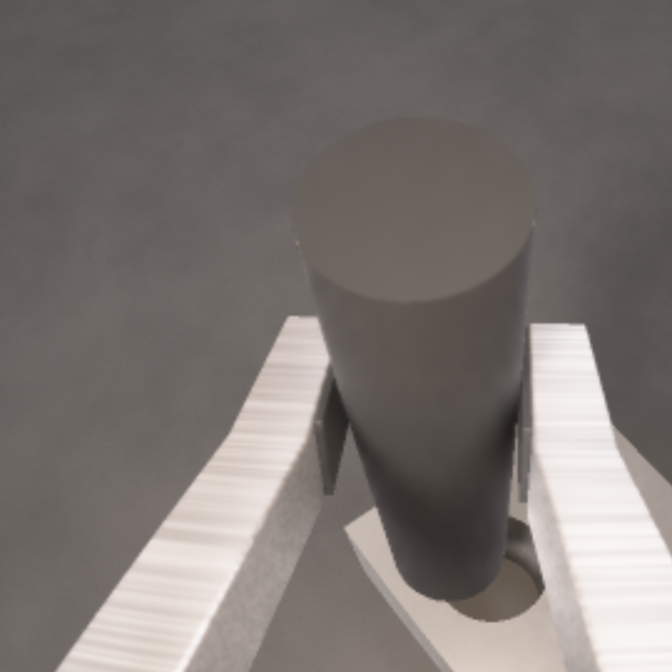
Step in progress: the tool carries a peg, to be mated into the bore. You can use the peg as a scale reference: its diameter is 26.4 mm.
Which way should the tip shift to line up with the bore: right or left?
right
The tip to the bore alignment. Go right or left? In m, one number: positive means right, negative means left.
0.010
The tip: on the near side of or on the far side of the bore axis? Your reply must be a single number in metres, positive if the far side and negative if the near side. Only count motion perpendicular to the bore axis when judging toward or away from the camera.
0.005
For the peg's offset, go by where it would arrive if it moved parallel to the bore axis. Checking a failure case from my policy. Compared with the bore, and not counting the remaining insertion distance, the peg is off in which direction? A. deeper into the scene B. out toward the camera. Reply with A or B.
A
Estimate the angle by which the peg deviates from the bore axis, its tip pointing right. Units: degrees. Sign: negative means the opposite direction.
0
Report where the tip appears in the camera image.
(448, 548)
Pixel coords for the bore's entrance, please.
(491, 566)
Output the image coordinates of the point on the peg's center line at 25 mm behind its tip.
(444, 513)
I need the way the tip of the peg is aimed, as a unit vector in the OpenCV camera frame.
[-0.01, 0.61, 0.79]
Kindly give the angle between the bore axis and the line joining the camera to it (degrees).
16
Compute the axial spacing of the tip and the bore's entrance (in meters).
0.000
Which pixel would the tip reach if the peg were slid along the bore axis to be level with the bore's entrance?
(449, 548)
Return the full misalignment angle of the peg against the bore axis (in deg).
0
